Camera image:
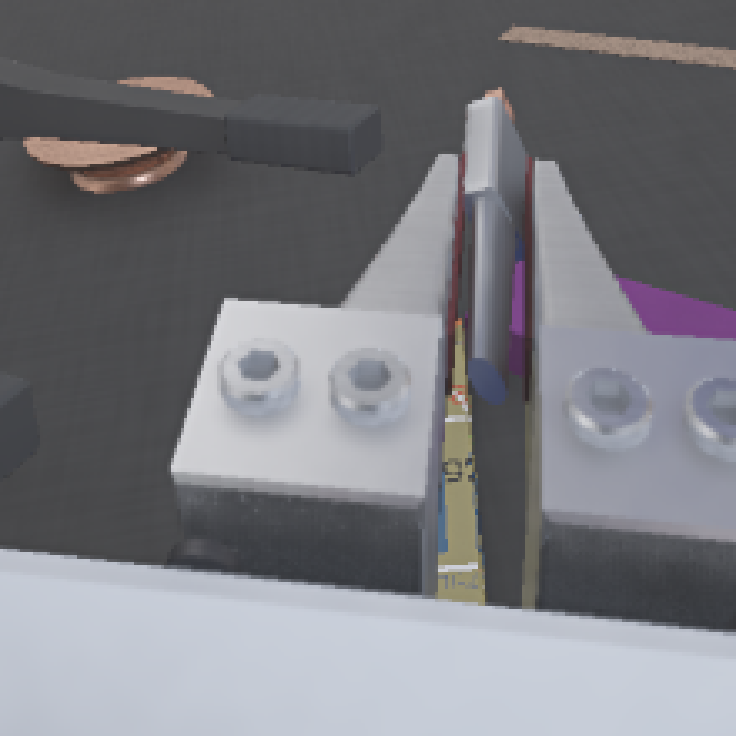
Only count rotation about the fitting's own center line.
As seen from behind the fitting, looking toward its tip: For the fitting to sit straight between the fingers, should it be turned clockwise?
yes
